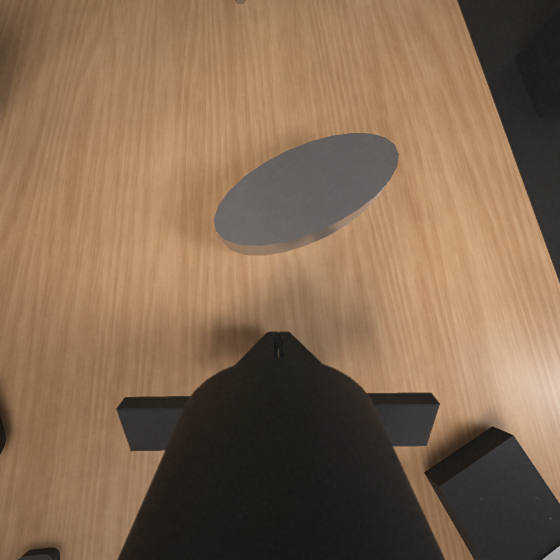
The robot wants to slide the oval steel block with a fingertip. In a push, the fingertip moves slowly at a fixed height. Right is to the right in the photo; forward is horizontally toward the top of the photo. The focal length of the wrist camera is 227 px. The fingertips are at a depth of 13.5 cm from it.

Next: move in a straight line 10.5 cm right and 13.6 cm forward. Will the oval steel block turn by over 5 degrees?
No

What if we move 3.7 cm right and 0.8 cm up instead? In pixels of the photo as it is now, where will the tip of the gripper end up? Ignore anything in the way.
(344, 340)
